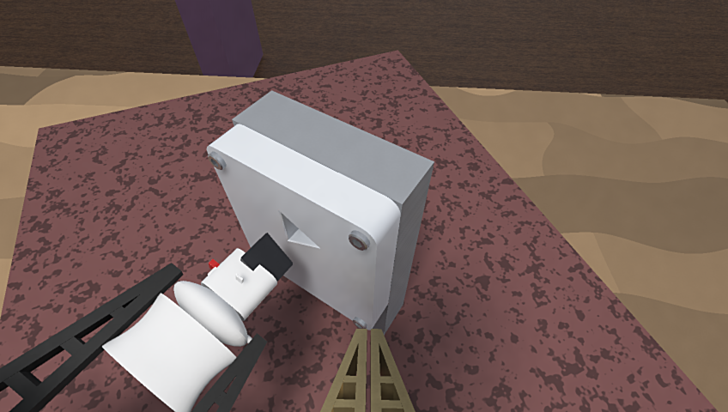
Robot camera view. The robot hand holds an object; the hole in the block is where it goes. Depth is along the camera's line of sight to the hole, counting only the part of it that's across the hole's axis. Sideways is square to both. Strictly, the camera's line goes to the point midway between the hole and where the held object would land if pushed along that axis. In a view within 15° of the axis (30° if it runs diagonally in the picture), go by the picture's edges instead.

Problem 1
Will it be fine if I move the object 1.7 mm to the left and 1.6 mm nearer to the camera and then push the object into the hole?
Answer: No. That move goes the wrong way. Tilt the object's tail end 2 degrees further from the camera, pivoting on its tip. Twist it 18 degrees anticlockwise, as seen from its tail end. Shift the object 1.7 mm to the right and 1.6 mm nearer to the camera. Then guide it straight in.
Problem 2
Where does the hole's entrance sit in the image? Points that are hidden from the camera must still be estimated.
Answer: (295, 233)
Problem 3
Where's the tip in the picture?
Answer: (275, 248)
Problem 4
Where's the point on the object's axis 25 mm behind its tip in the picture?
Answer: (220, 303)
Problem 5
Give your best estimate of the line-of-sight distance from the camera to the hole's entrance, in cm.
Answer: 13.5 cm
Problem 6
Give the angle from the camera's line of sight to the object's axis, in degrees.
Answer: 71 degrees
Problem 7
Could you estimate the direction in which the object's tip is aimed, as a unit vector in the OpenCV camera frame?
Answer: [0.55, -0.63, 0.55]
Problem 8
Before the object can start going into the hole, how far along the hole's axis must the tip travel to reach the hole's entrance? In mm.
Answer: 8.4 mm
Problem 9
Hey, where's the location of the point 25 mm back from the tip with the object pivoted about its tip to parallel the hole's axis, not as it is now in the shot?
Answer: (221, 304)
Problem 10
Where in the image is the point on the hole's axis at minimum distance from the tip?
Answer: (279, 250)
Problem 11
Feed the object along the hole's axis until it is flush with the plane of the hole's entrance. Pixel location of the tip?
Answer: (290, 231)
